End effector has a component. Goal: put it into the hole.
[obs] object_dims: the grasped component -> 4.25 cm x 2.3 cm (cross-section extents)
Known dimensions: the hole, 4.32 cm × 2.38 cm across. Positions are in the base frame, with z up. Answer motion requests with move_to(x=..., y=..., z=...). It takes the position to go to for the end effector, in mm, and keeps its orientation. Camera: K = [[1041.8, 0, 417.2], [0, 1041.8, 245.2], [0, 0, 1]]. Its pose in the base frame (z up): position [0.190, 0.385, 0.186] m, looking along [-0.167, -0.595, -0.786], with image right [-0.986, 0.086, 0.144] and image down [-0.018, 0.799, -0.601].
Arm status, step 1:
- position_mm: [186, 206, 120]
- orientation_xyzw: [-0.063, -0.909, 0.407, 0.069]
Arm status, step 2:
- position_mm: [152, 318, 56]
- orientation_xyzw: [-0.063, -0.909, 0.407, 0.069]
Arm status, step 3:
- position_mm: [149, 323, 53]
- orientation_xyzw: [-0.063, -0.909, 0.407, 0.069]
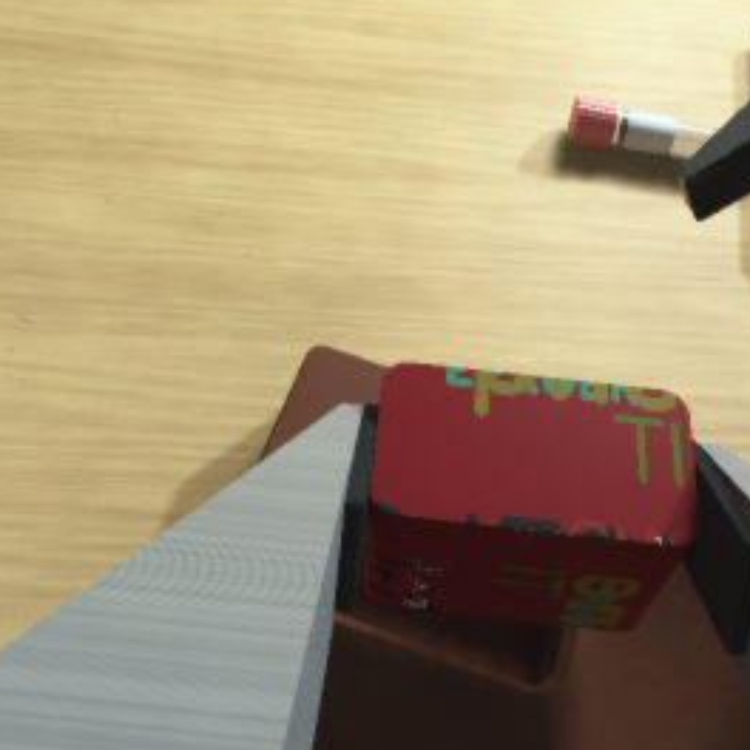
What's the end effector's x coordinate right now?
149 mm
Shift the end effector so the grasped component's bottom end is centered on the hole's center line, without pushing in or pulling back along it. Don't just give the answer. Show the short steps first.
Now at [149, 323, 53]
Move by [7, -2, 0]
x: 149 + 7 = 156
y: 323 - 2 = 321
z: 53 + 0 = 53
Answer: move_to(x=156, y=321, z=53)
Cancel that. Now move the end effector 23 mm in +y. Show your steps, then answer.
Now at [149, 323, 53]
Move by [0, 23, 0]
x: 149 + 0 = 149
y: 323 + 23 = 346
z: 53 + 0 = 53
Answer: move_to(x=149, y=346, z=53)
